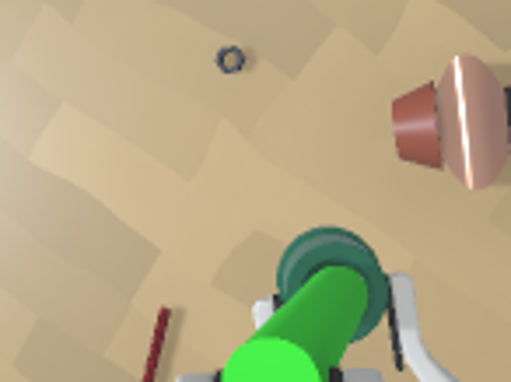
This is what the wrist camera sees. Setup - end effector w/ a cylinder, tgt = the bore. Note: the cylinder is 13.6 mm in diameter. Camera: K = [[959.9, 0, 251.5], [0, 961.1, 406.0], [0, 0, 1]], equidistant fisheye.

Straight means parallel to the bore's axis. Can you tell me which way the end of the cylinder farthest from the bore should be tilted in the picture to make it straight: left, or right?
Right
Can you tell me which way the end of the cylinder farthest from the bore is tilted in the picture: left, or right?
Left
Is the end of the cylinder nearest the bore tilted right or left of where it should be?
right
